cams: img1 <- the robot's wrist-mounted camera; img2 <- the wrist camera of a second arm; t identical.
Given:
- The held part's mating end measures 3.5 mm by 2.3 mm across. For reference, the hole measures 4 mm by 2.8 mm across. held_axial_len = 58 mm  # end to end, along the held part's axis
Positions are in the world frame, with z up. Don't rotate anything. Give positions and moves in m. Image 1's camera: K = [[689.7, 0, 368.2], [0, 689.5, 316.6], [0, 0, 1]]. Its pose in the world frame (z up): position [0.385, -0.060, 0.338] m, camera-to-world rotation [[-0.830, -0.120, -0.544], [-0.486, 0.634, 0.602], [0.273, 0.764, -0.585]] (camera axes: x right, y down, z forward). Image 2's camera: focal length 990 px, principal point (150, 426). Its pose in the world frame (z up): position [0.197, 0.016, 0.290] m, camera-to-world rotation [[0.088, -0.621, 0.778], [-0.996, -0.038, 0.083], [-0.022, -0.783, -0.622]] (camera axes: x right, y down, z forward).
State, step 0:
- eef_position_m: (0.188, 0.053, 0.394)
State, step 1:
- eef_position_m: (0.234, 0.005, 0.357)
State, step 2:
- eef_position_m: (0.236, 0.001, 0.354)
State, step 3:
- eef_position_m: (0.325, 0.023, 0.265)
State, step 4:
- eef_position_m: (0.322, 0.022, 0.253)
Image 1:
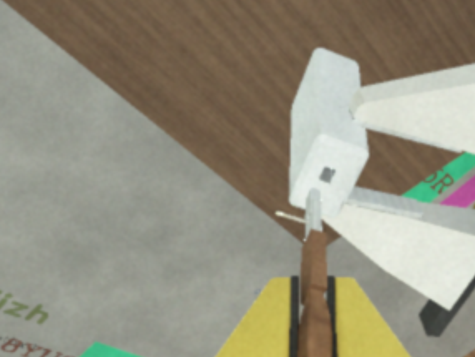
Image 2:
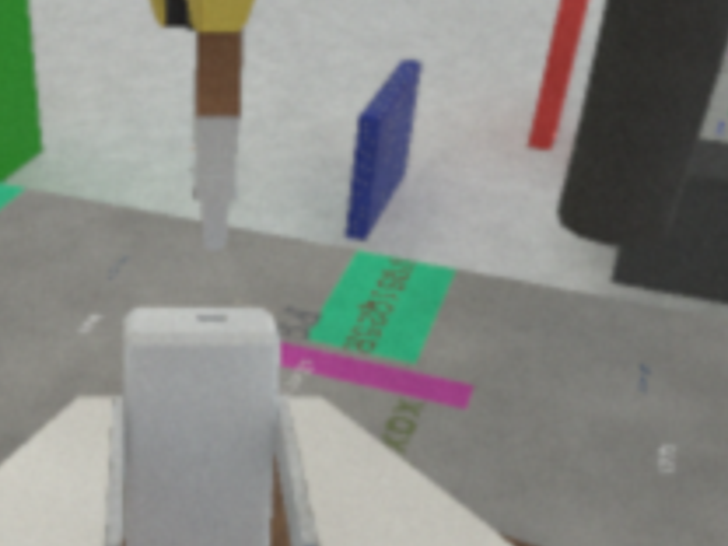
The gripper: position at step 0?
(0.188, 0.053, 0.394)
